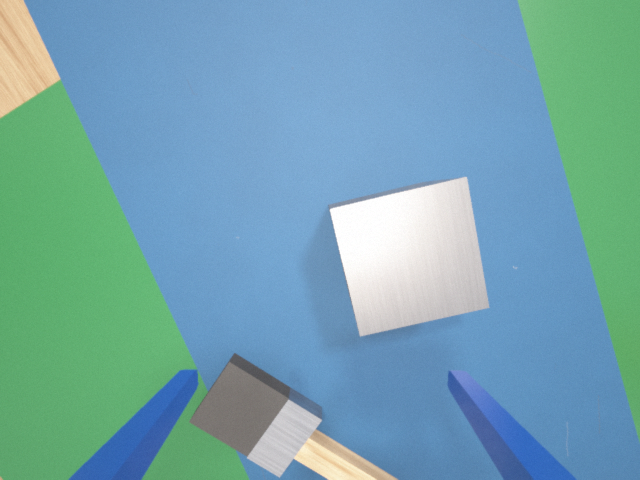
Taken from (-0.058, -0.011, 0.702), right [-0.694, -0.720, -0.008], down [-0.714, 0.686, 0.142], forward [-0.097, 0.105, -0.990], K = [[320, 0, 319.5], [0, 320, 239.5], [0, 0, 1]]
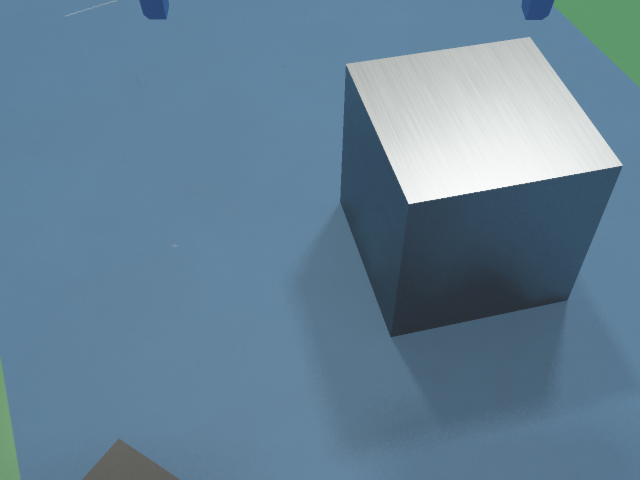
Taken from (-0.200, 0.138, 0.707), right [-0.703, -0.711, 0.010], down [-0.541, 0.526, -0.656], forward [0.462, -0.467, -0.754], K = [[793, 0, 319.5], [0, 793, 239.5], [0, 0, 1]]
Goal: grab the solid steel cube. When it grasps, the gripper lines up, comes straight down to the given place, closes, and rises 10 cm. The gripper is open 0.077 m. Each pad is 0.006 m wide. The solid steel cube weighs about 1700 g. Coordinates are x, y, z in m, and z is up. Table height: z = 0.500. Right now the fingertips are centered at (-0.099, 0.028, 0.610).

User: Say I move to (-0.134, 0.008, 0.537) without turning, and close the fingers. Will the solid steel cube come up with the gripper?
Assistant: No.
